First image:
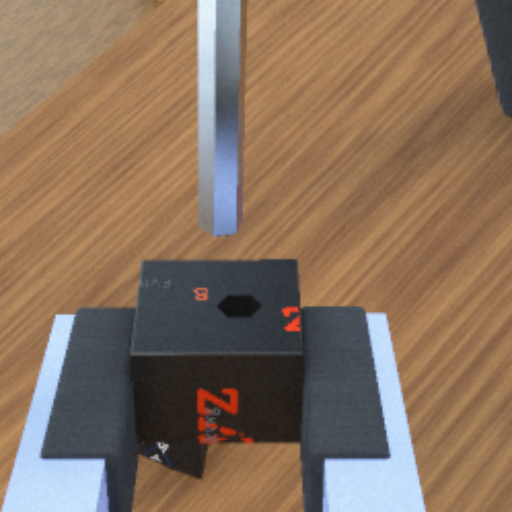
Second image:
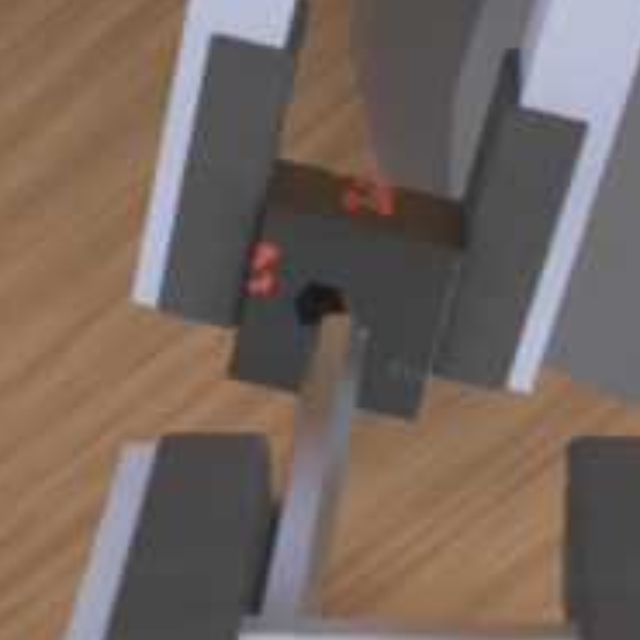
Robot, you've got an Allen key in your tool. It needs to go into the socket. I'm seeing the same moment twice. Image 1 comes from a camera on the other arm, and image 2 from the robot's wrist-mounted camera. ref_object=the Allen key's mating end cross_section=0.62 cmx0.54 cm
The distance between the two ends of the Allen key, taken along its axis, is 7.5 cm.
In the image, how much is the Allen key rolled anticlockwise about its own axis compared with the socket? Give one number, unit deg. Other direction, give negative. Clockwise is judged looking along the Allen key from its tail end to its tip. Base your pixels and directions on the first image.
14
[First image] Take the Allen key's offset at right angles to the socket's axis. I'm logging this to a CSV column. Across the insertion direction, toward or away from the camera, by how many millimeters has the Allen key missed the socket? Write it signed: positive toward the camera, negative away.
4
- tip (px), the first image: (220, 226)
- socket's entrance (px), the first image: (239, 306)
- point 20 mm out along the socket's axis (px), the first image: (238, 192)
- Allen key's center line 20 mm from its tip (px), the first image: (221, 99)
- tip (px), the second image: (339, 335)
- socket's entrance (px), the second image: (319, 306)
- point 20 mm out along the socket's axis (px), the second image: (308, 375)
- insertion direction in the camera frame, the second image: [0.04, -0.43, 0.90]
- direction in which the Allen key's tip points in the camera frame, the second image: [0.05, -0.39, 0.92]
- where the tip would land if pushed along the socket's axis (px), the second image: (346, 277)
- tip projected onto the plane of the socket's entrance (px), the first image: (222, 324)
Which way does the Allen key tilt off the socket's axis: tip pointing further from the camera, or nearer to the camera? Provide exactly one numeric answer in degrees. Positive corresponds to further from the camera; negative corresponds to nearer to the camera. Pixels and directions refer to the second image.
2
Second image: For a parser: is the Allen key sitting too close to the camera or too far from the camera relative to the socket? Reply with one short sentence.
It is too close to the camera.
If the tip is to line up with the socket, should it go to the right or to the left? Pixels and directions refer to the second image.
left
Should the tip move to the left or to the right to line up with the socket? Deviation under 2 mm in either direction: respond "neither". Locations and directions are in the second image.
left
